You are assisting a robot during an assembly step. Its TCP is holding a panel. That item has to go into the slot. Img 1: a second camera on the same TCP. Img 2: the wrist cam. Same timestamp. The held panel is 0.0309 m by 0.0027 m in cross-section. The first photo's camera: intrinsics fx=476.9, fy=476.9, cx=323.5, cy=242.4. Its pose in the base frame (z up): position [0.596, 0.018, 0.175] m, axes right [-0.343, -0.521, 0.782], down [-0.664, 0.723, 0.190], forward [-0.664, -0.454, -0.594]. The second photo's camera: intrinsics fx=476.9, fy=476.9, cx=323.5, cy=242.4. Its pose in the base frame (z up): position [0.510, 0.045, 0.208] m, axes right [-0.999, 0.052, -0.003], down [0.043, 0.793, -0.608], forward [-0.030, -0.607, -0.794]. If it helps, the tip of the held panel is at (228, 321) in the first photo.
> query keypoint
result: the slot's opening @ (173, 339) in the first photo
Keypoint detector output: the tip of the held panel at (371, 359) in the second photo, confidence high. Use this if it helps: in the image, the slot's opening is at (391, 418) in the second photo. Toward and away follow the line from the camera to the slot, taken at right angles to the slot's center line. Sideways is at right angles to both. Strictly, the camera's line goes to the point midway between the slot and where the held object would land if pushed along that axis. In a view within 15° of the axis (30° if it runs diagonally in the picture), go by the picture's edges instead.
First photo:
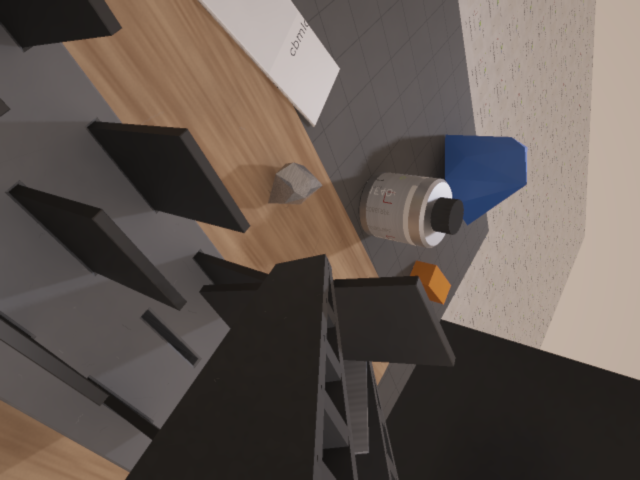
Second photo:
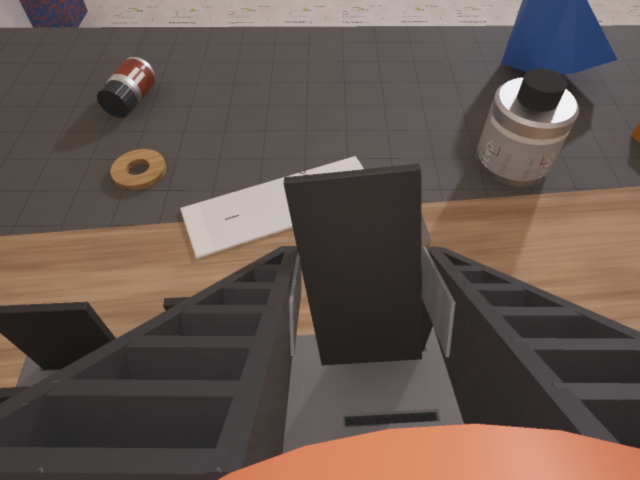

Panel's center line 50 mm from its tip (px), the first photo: (374, 323)
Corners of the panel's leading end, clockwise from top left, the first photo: (203, 285), (255, 347), (252, 354), (198, 292)
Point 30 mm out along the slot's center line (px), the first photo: (232, 370)
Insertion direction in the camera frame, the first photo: [-0.78, -0.19, 0.59]
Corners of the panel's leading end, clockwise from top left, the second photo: (322, 358), (421, 352), (422, 359), (321, 365)
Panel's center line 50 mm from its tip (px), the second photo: (357, 230)
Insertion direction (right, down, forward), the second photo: [0.00, 0.61, 0.79]
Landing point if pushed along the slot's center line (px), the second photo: (366, 387)
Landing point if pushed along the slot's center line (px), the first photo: (182, 301)
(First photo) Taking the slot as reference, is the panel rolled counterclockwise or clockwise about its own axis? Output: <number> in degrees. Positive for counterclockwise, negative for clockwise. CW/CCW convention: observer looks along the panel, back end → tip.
-3.5
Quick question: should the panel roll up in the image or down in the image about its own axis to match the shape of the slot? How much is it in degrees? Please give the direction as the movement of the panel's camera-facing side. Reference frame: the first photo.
Down, 3.5 deg
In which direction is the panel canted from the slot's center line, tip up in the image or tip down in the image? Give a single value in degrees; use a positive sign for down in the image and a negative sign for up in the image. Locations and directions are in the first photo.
16.0
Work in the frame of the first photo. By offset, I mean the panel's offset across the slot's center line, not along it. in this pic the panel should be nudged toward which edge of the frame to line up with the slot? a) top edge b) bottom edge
b
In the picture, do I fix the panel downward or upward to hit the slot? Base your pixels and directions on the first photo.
Fix it downward in the picture.
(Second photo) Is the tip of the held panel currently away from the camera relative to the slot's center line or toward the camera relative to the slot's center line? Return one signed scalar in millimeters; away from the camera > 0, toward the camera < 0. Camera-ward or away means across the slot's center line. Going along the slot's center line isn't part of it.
7.7
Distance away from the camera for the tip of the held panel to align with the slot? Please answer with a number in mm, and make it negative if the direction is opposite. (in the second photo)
-7.7
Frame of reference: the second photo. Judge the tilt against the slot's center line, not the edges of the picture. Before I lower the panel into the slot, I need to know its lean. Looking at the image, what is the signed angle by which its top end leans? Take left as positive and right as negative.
11.4°
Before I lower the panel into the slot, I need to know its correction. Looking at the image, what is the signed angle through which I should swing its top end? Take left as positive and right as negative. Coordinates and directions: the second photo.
-11.4°
